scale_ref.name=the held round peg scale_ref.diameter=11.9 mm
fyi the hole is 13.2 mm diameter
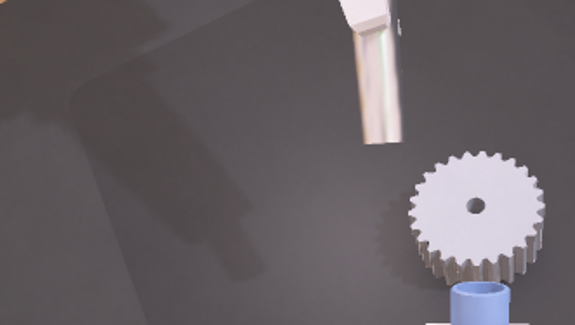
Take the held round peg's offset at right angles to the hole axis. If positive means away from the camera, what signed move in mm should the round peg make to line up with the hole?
-7 mm
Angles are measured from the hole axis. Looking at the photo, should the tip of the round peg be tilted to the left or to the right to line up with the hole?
To the left.
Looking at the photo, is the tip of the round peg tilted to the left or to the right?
To the right.
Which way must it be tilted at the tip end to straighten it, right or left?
left
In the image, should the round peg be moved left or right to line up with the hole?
Right
